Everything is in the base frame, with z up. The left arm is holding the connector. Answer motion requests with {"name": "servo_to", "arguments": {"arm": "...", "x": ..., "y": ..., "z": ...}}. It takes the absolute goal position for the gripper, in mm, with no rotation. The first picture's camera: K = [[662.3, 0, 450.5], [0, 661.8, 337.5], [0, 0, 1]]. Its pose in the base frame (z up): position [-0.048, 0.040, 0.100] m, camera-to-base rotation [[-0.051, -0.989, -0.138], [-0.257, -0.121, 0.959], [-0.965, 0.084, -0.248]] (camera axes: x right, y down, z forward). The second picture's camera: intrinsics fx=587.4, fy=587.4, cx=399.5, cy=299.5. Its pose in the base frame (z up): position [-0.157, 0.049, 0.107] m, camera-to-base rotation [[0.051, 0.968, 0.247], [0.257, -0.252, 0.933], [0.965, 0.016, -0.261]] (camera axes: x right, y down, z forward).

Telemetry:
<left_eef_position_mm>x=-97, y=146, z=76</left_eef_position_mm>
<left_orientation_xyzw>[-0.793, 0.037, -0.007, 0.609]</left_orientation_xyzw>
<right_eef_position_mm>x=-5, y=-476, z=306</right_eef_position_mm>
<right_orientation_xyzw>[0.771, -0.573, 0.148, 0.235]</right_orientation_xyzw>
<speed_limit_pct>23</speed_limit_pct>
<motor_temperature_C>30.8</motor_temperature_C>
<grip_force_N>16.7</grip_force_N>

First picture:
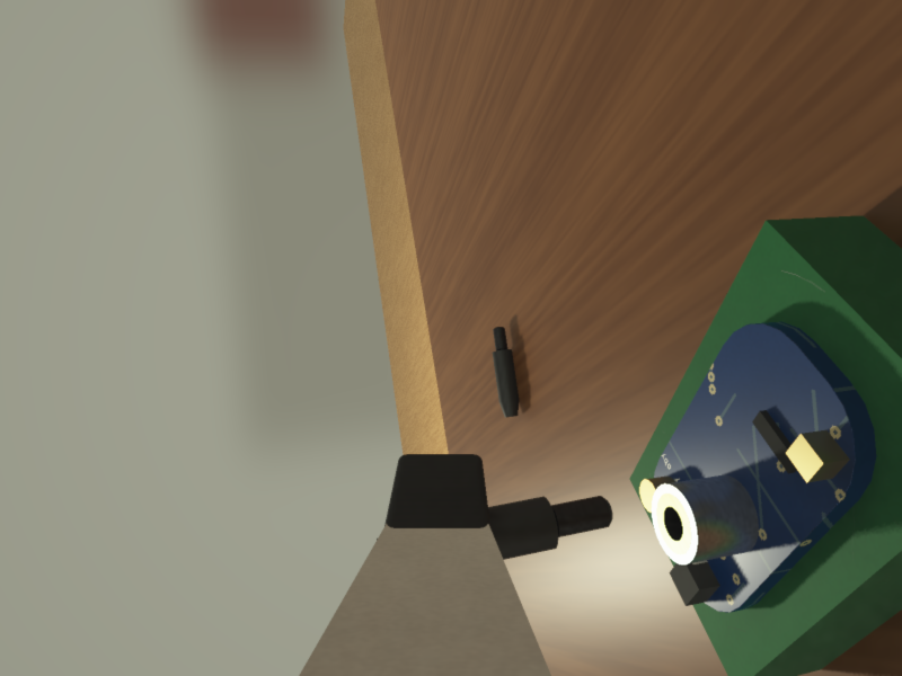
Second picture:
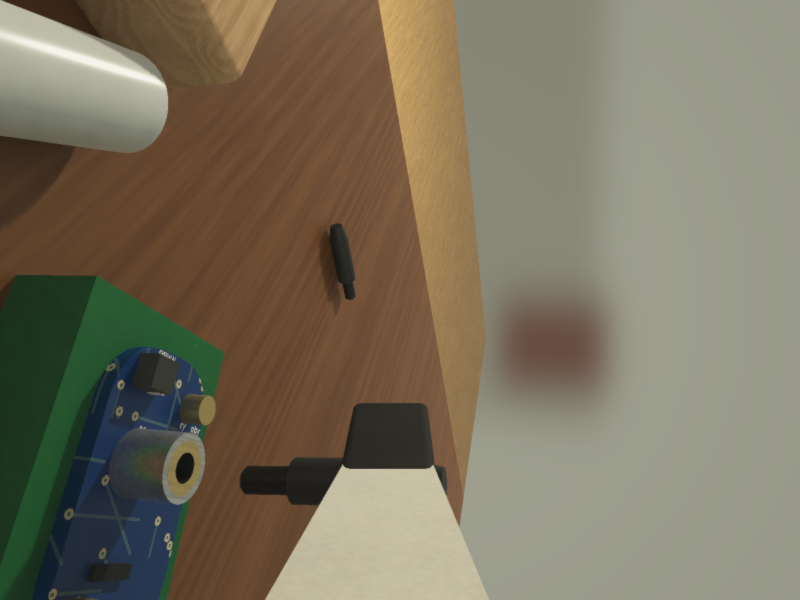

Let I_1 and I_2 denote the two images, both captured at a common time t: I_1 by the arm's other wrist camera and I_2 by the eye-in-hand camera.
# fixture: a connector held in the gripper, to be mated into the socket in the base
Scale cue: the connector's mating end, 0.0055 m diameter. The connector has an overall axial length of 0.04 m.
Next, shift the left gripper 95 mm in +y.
{"name": "servo_to", "arguments": {"arm": "left", "x": -97, "y": 241, "z": 76}}
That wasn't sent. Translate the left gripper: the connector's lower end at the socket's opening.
{"name": "servo_to", "arguments": {"arm": "left", "x": -100, "y": 143, "z": 65}}
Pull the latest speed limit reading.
23%
